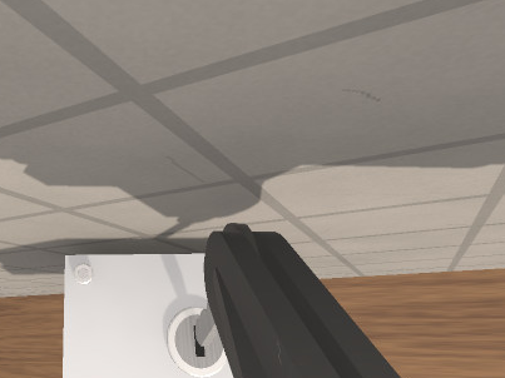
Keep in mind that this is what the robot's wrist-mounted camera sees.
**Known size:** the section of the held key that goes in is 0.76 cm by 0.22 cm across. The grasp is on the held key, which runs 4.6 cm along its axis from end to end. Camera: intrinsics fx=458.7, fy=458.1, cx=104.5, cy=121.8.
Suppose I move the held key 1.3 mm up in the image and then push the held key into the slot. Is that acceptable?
No. That move goes the wrong way. Tilt the held key's back end 4° left and 21° down in the image, pivoting on its tip. Shift the held key 1.3 mm down in the image. Then push it straight in.
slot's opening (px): (199, 340)
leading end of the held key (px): (199, 335)
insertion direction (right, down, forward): [-0.02, 0.41, 0.91]

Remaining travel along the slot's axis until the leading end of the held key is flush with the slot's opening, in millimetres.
Can't tell exactly from nearly end-on: about 0 to 7 mm. A look from the side would help.
